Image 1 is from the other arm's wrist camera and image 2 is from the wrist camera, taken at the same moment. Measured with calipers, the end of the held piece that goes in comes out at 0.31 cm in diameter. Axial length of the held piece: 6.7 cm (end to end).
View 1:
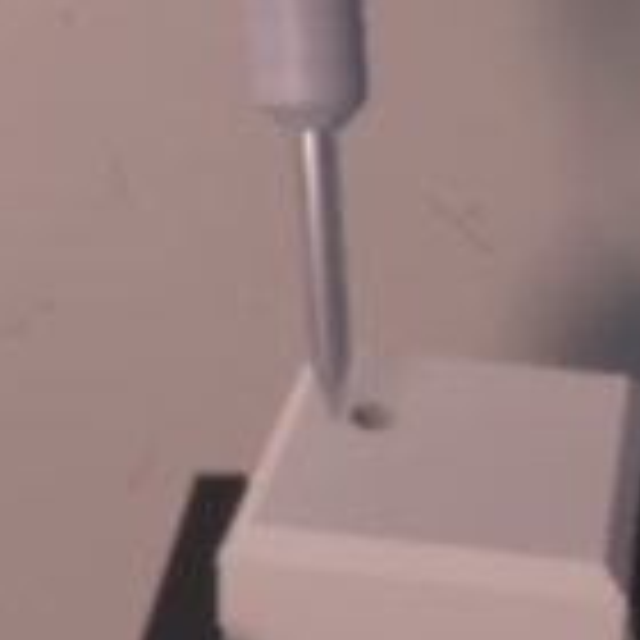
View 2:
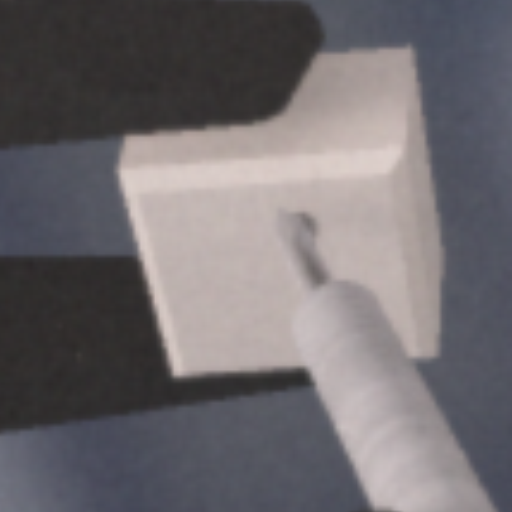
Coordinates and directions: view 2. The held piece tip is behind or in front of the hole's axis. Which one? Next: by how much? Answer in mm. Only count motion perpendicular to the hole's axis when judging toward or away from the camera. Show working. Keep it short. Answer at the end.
View 2: tip at (279, 208), hole at (299, 228)
View 1: tip at (334, 420), hole at (375, 416)
Let g be the gap along the axis, d the offset away from view 2's camera, and s the offset to the right in view 2
s ≈ -2.2 mm
In view 2 it looks -1.6 mm out along the axis: 0.62 g + 0.78 d + 0.01 s = -1.6
In view 1 it looks -0.3 mm out along the axis: 0.85 g - 0.23 d + 0.47 s = -0.3
Solving: g = 0.3 mm, d = -2.2 mm
Final answer: 2.2 mm in front
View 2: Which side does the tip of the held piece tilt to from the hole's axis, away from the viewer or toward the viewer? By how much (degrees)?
14° away
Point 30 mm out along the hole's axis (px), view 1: (381, 21)
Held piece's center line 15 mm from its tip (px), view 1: (319, 212)
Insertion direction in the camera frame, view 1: [-0.04, 0.88, 0.47]
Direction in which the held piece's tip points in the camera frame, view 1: [0.06, 0.99, 0.13]
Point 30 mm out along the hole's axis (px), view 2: (270, 444)
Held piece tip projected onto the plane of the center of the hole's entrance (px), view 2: (279, 206)
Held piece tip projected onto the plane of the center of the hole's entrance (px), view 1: (334, 423)
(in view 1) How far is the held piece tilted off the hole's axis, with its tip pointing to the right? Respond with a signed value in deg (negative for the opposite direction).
4
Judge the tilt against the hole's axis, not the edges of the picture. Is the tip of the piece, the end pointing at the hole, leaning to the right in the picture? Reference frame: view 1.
Yes
